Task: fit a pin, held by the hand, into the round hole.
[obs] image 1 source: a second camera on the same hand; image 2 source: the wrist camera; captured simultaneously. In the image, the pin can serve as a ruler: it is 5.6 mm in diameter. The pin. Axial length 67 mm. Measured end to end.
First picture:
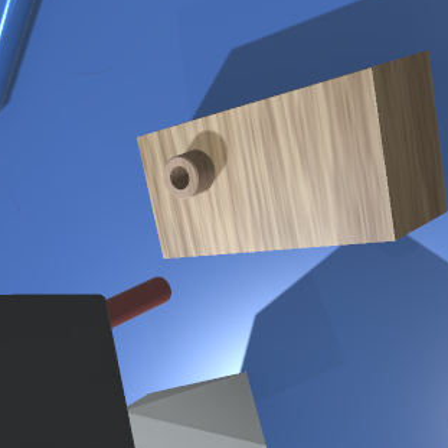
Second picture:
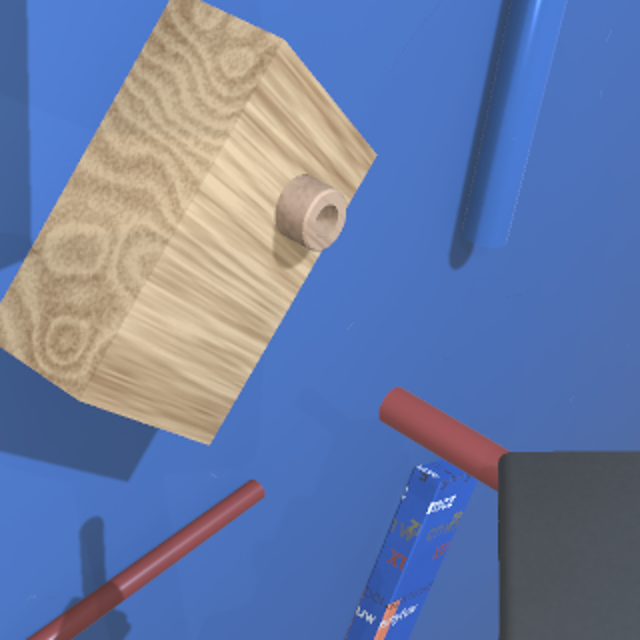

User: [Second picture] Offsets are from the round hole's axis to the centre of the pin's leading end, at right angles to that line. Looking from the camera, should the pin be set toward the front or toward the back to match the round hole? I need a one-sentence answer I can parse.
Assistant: It should be set toward the back.
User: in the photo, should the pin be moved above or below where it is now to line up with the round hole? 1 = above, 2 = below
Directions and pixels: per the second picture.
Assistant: 1
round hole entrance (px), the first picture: (179, 177)
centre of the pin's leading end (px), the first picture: (160, 289)
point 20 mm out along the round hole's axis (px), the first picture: (123, 198)
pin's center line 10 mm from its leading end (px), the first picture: (125, 305)
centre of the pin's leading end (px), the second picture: (391, 404)
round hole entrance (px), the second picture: (326, 221)
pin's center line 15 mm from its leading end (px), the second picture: (477, 455)
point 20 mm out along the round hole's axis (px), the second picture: (419, 271)
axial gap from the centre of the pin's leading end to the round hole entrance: 3.6 cm
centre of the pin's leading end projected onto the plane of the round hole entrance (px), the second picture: (204, 293)
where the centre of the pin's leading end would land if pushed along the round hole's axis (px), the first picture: (267, 238)
